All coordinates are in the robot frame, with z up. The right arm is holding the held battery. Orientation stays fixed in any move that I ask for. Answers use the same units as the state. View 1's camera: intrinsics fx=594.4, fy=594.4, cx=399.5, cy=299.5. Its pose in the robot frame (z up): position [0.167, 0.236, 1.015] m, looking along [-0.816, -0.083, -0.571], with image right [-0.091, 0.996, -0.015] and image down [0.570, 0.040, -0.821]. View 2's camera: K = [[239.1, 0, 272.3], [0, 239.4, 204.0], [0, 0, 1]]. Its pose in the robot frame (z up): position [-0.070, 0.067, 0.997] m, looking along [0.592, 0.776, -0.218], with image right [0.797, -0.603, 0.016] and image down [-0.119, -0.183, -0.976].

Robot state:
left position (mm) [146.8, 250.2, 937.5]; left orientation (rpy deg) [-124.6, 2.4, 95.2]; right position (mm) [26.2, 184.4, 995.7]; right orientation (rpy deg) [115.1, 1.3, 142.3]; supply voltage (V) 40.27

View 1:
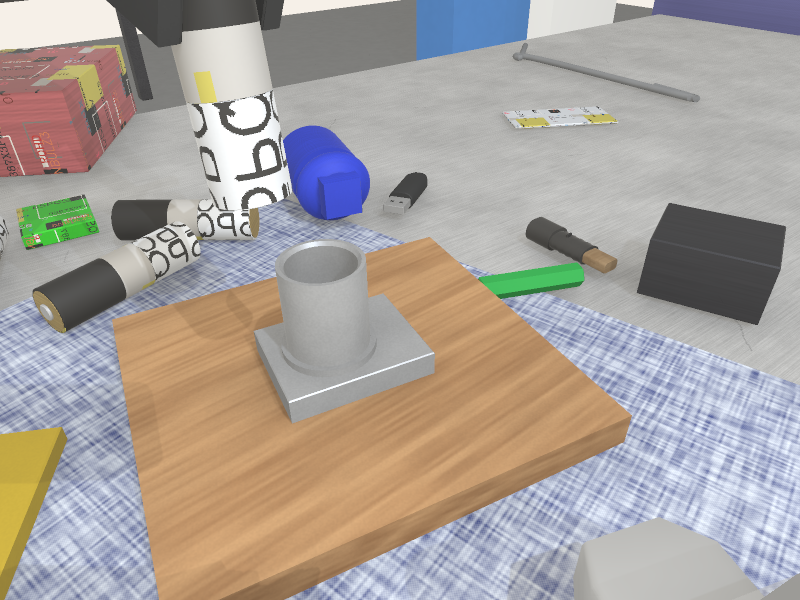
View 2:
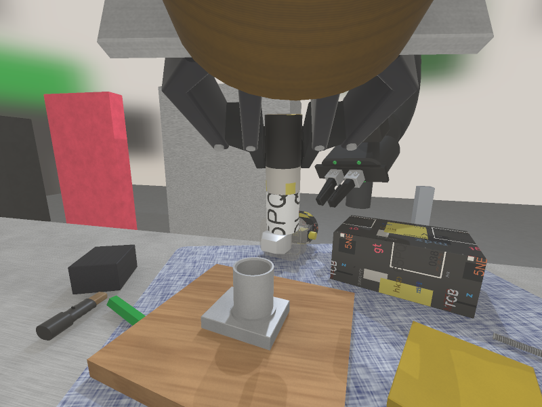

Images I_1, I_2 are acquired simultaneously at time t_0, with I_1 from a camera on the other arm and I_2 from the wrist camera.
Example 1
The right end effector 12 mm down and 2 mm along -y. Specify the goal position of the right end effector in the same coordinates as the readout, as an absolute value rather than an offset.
[26.2, 182.4, 983.7]
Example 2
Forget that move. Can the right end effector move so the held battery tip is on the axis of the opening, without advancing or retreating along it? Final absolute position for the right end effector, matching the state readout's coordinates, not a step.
[11.4, 197.0, 995.7]
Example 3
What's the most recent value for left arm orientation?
[-124.6, 2.4, 95.2]
